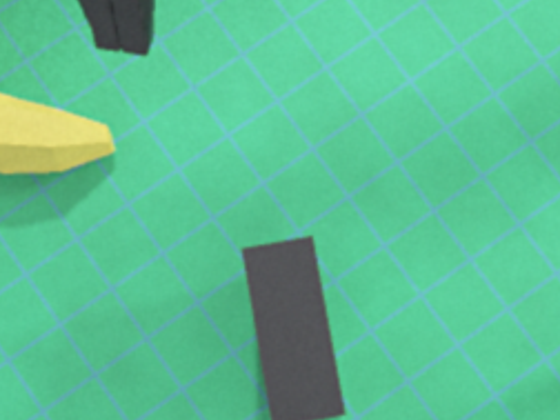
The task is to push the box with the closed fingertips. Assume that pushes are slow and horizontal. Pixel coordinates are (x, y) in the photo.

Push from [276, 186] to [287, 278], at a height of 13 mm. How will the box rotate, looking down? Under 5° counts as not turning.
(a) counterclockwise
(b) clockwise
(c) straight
c
